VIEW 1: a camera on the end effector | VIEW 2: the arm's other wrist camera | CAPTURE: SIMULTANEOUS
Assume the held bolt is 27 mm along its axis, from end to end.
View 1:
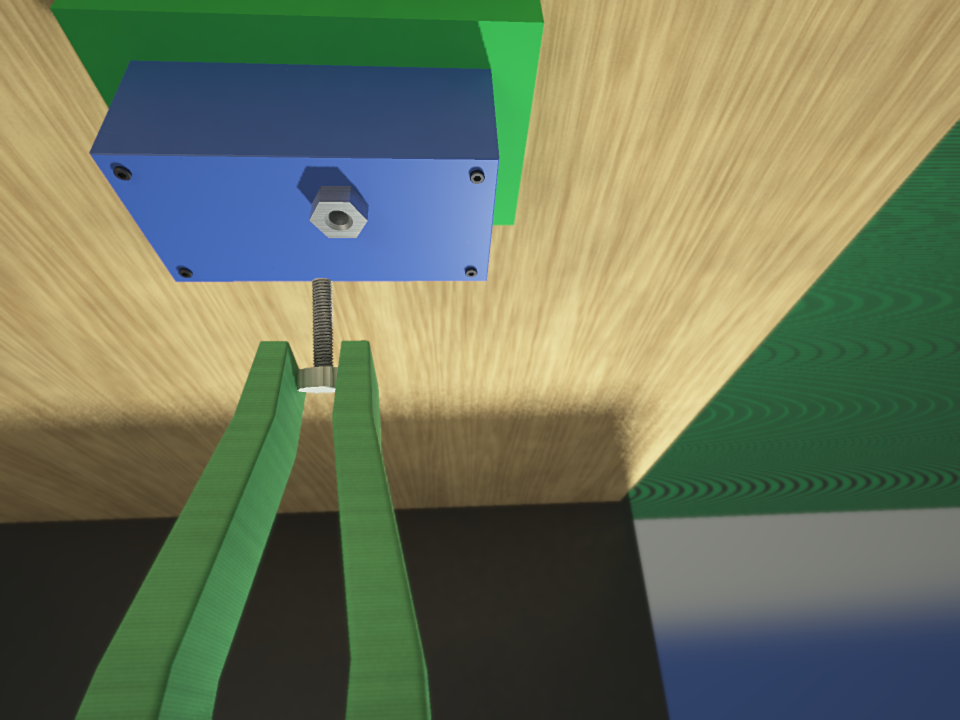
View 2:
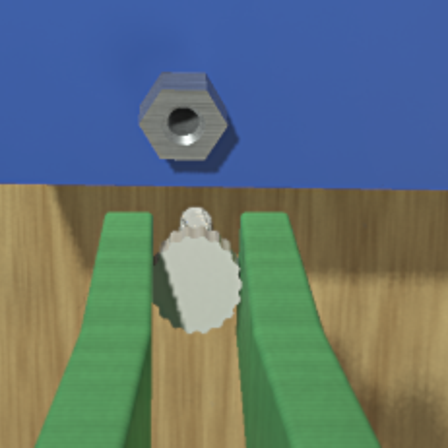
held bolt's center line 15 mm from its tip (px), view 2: (195, 254)
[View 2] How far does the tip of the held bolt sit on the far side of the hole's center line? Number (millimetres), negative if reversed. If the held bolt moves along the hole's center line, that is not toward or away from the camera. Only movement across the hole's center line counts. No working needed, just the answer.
+2.9
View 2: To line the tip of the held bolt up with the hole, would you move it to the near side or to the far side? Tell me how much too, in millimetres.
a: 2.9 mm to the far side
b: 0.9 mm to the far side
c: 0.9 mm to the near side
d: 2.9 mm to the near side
d
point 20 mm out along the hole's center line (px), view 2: (185, 195)
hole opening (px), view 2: (183, 124)
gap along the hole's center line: 22.8 mm
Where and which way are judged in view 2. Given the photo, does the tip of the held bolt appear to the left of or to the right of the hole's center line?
right
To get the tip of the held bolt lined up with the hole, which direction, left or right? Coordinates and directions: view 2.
left
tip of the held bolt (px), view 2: (196, 223)
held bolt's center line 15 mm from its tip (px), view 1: (323, 340)
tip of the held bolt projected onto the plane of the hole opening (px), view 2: (192, 139)
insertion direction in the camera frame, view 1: [-0.05, -0.87, 0.50]
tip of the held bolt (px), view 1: (322, 280)
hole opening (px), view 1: (338, 220)
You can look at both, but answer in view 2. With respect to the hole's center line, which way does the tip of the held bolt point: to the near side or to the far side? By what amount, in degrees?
20.3° to the far side
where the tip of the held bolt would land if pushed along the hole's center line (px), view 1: (330, 213)
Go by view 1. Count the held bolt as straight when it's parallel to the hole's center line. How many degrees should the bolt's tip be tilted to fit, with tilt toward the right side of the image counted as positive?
6.8°
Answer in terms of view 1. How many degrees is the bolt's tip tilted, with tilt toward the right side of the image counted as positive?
-6.8°
